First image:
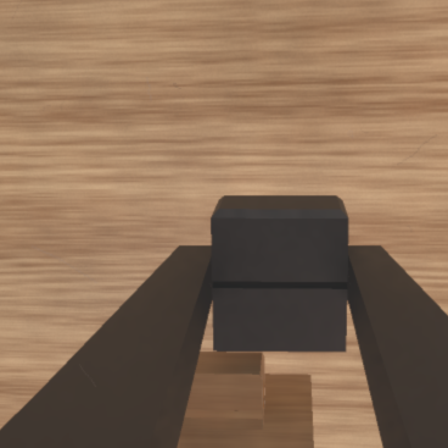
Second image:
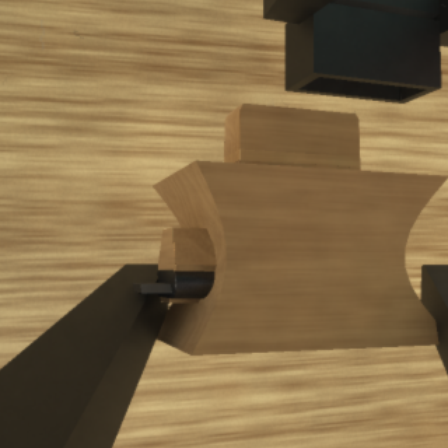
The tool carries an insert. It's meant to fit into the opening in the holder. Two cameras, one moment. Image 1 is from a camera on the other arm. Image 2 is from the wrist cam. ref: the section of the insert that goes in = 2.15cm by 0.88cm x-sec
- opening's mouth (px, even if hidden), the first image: (280, 335)
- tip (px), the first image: (210, 362)
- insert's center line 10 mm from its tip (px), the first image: (211, 407)
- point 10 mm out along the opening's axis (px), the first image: (280, 381)
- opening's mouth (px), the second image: (362, 89)
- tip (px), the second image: (291, 113)
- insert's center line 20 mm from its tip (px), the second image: (292, 230)
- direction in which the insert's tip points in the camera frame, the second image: [0.00, -0.99, 0.16]
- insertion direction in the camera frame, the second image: [0.00, -0.99, 0.16]
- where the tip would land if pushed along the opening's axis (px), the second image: (291, 81)
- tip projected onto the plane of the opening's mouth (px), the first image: (210, 335)

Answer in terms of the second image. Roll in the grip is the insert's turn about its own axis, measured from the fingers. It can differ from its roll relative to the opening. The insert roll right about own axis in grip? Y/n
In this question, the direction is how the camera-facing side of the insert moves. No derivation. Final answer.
yes

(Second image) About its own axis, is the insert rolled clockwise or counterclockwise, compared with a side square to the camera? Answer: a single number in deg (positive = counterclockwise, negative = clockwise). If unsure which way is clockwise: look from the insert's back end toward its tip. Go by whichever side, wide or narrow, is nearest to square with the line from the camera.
-22

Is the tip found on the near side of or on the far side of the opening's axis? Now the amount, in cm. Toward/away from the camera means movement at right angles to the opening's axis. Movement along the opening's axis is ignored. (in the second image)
0.6 cm to the near side

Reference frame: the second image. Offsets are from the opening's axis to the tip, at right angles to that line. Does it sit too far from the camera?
No.

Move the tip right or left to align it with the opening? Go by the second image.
right
